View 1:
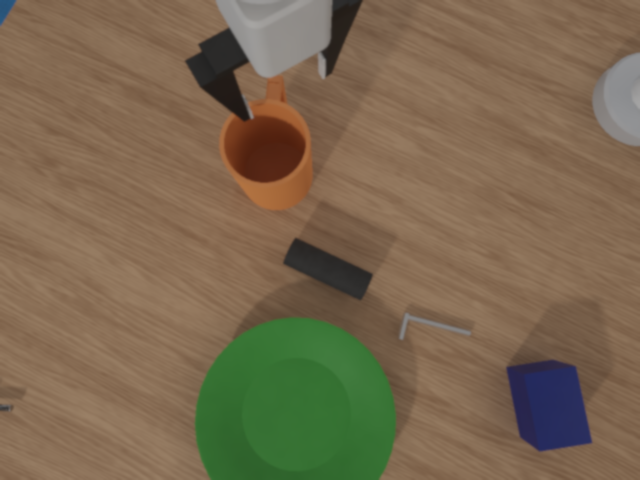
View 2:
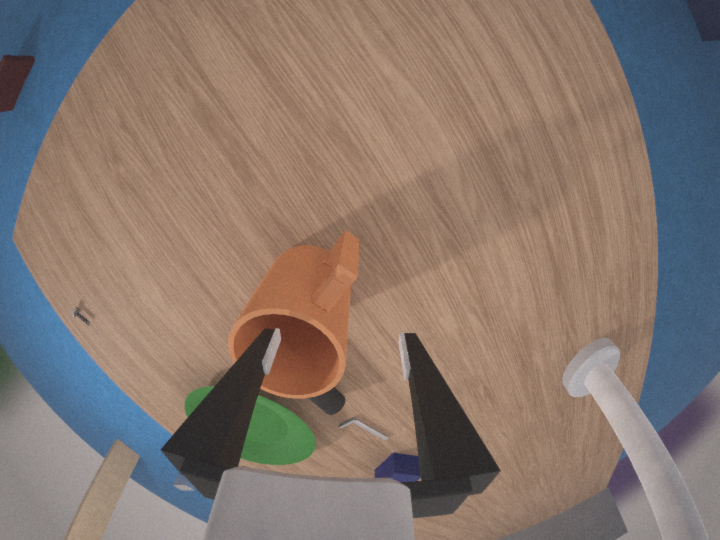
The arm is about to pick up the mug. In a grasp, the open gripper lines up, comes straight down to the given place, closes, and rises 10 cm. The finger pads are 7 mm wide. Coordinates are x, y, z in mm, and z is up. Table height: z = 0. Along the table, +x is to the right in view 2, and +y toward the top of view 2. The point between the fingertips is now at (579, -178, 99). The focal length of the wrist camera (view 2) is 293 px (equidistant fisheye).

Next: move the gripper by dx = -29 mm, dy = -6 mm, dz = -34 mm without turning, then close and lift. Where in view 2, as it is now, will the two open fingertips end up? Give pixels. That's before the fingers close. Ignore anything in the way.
(252, 307) and (346, 311)

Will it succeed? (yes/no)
no

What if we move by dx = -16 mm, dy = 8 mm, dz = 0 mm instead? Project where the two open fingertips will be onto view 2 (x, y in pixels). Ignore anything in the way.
(249, 319) and (368, 324)

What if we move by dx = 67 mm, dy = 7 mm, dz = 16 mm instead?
(416, 345) and (531, 340)
